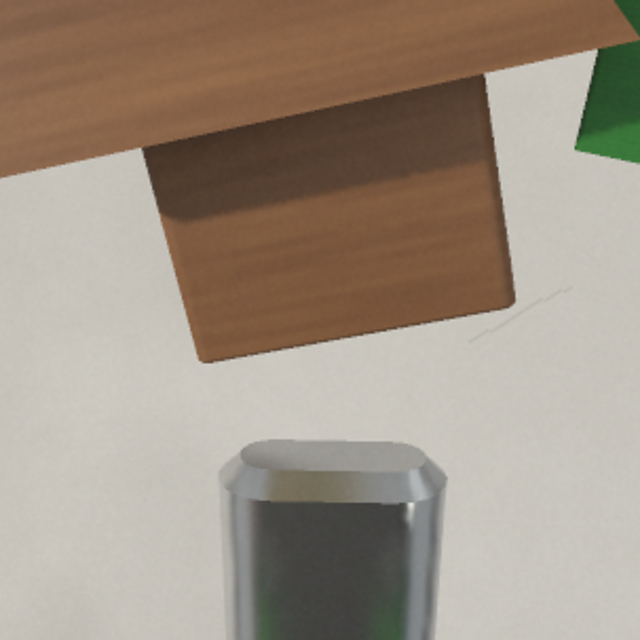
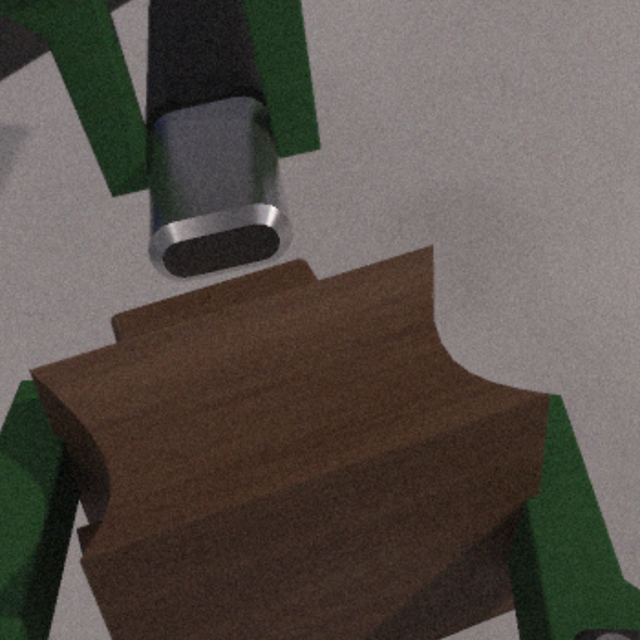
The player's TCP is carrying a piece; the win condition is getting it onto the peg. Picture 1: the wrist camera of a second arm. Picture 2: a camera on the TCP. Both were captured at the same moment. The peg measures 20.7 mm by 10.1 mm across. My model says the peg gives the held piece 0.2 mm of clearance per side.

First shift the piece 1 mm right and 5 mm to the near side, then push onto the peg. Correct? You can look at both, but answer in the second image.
No. Tilt the piece's rear end 14° left and 5° to the near side, pivoting on its leading end. Roll it 5° counterclockwise, as seen from its rear end. Then make that move, and guide it straight on.
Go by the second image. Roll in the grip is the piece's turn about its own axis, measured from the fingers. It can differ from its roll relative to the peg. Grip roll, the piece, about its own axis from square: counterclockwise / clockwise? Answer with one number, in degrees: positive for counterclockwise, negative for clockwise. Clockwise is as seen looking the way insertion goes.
7
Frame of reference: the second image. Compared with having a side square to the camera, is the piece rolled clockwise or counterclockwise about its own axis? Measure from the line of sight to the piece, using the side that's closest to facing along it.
clockwise
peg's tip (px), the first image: [333, 455]
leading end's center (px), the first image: [361, 314]
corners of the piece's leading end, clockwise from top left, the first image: [231, 319], [511, 266], [517, 307], [196, 366]
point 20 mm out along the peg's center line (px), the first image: [336, 227]
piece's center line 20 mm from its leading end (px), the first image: [311, 65]
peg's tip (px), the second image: [221, 251]
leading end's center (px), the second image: [218, 330]
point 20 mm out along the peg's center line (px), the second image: [228, 335]
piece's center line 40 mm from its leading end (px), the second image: [326, 556]
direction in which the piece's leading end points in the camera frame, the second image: [-0.37, -0.63, 0.68]
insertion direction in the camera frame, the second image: [-0.13, -0.60, 0.79]
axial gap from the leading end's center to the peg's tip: 11 mm
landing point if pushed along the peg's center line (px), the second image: [215, 284]
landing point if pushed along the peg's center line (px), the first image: [358, 431]
